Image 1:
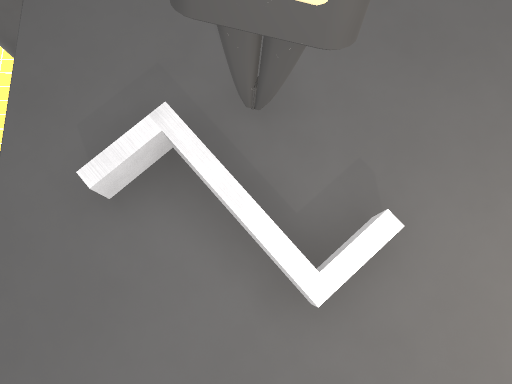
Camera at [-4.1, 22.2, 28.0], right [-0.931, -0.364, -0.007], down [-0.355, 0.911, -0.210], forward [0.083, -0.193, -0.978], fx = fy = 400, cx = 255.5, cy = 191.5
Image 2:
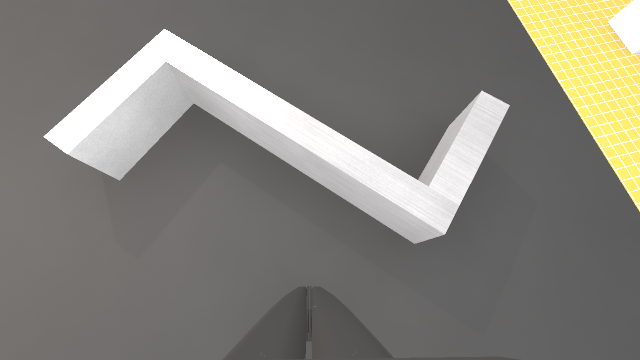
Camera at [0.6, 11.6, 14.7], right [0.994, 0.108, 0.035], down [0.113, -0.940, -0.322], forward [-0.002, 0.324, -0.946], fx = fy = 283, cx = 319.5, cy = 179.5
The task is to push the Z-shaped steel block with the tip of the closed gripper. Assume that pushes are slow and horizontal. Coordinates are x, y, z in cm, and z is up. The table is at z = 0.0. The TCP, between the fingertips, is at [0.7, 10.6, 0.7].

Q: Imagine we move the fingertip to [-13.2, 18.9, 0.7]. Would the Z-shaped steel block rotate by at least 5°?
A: Yes.

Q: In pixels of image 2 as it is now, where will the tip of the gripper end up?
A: [77, 110]

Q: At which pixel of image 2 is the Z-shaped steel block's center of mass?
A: [291, 137]

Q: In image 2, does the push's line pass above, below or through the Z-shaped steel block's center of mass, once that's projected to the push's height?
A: Below it
